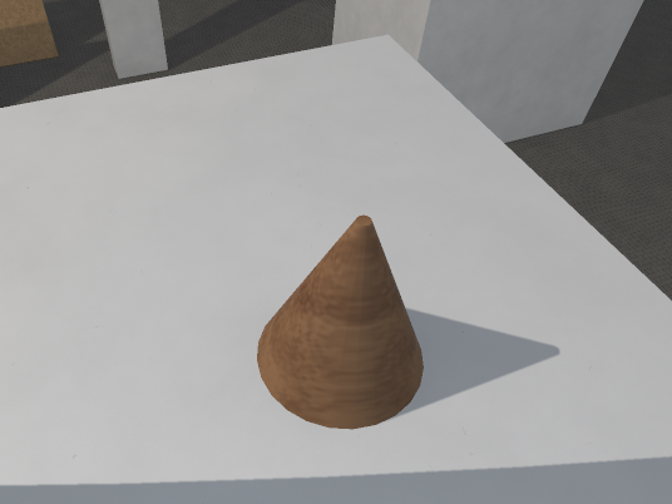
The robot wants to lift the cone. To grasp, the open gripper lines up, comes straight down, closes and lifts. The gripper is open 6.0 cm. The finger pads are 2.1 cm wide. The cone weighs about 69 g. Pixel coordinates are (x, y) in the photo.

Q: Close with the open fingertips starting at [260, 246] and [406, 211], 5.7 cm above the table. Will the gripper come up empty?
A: Yes
